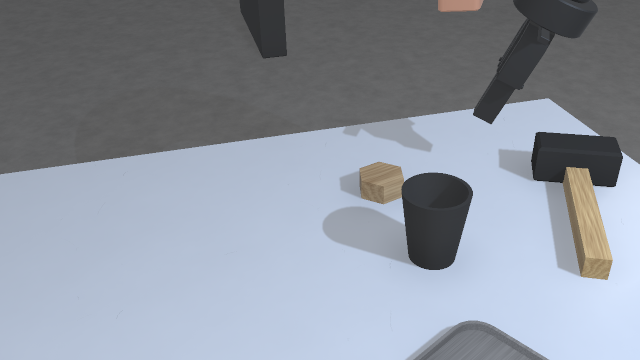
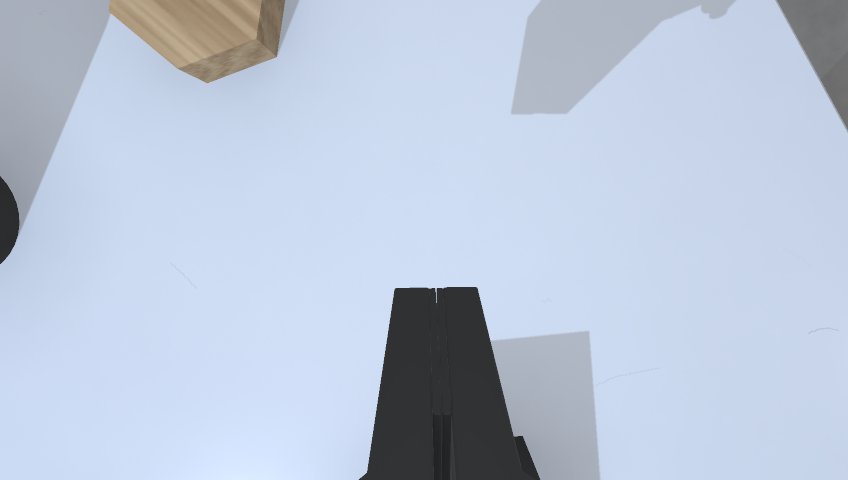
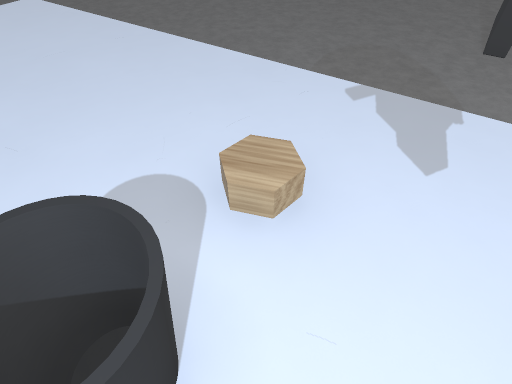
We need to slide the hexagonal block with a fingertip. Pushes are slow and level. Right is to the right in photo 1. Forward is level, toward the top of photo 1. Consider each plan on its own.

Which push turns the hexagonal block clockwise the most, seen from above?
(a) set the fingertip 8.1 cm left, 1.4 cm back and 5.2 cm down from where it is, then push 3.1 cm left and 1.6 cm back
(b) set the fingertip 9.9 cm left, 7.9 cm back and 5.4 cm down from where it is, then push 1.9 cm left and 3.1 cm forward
(b)

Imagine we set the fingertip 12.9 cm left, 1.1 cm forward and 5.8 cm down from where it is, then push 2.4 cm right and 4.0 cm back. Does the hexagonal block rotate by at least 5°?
Yes

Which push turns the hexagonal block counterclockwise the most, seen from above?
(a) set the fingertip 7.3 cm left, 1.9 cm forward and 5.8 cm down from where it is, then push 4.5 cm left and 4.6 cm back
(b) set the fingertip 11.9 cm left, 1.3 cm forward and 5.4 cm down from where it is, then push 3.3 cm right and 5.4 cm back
(a)

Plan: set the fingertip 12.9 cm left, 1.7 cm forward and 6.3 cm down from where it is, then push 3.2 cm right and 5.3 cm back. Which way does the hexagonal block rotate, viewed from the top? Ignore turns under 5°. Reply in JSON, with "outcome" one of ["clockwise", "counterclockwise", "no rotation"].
{"outcome": "clockwise"}
